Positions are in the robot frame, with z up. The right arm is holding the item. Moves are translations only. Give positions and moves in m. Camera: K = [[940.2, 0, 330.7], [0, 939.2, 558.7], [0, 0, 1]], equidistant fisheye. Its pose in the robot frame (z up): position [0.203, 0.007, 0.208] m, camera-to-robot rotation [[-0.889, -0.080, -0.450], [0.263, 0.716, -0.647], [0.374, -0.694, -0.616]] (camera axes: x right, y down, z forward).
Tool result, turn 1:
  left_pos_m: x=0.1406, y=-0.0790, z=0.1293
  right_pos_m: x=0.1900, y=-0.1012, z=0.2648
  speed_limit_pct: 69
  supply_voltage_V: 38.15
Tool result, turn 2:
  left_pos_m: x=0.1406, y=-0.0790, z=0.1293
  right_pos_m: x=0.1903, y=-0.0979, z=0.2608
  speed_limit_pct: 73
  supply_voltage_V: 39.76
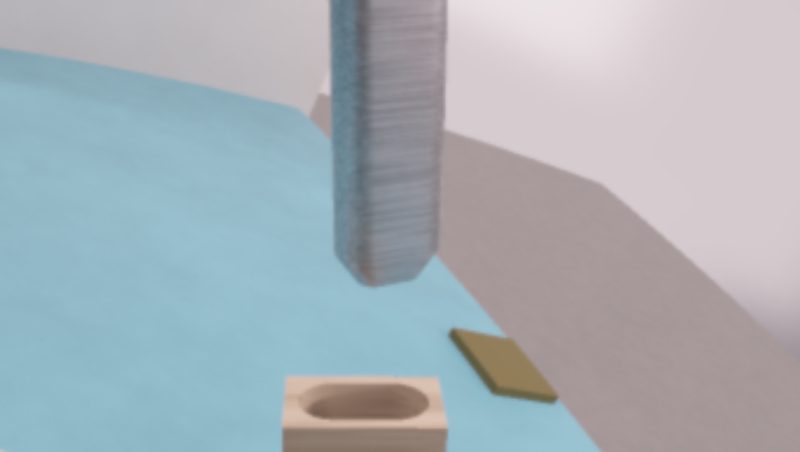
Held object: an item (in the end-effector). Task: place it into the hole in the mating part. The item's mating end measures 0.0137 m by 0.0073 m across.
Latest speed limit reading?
73%

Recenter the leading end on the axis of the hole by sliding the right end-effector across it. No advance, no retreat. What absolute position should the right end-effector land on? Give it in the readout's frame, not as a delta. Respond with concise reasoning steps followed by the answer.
Now at x=0.1903, y=-0.0979, z=0.2608
Move by x=0.0068, y=0.0117, z=-0.0006
x: 0.1903 + 0.0068 = 0.1971
y: -0.0979 + 0.0117 = -0.0862
z: 0.2608 - 0.0006 = 0.2602
=> x=0.1971, y=-0.0862, z=0.2602
